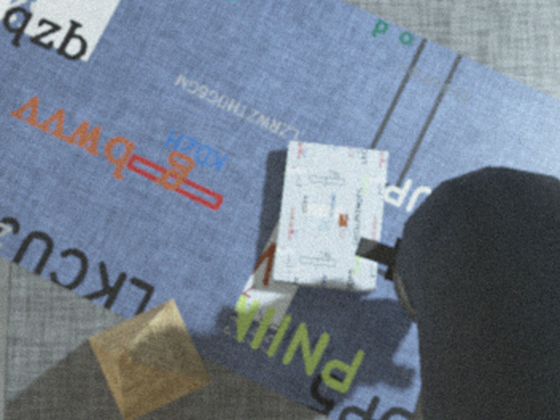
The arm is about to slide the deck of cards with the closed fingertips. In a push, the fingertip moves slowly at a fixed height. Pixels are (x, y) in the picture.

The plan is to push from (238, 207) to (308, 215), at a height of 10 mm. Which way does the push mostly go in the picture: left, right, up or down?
right

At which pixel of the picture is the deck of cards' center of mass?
(331, 217)

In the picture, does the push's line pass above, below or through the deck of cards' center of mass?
Through it

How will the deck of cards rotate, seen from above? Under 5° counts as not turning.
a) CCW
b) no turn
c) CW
b
